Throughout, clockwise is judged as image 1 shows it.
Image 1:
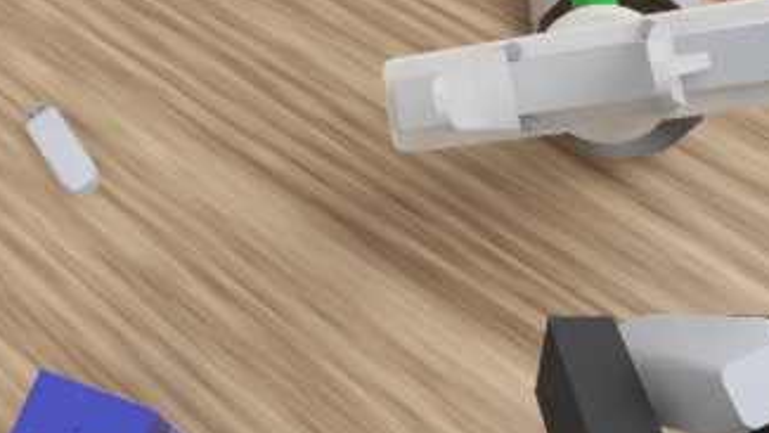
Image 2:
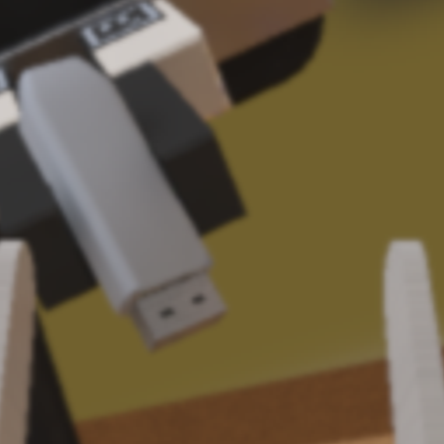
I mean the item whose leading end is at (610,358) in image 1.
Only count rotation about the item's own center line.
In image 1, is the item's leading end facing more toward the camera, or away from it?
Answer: away
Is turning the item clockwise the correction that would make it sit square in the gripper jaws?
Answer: yes
